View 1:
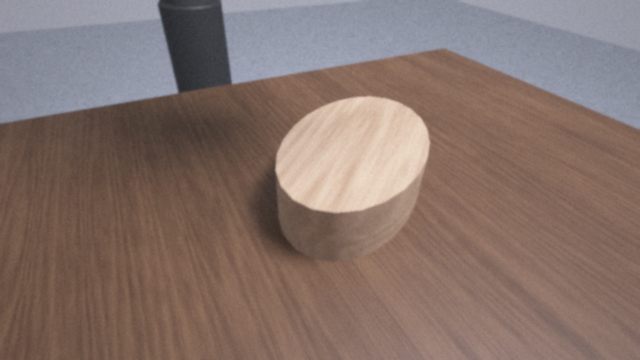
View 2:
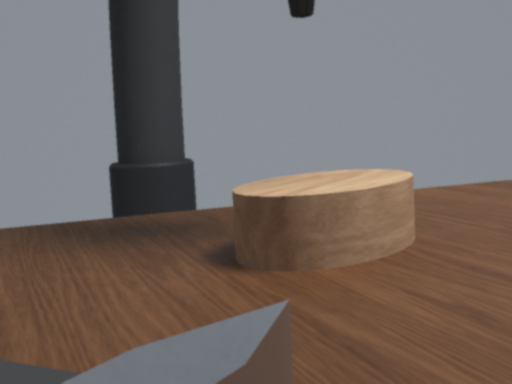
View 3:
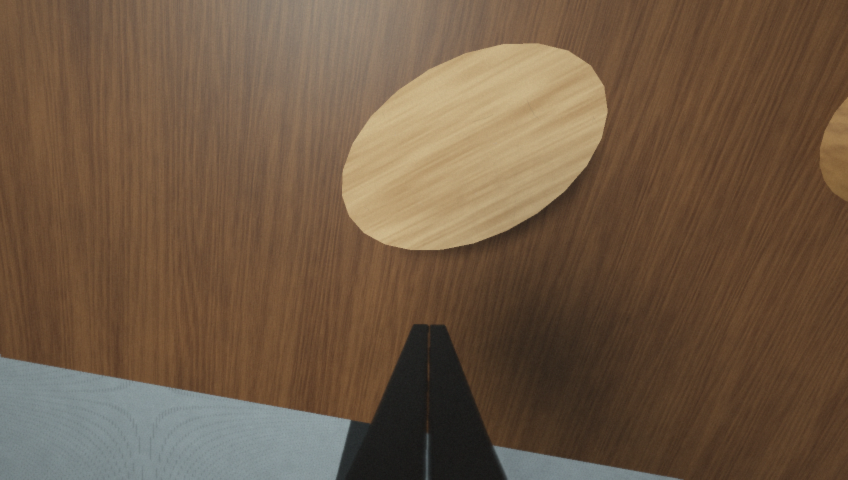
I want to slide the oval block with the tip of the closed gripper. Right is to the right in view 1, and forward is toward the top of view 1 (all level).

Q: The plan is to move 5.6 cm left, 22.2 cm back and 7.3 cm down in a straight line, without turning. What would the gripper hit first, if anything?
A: Nothing
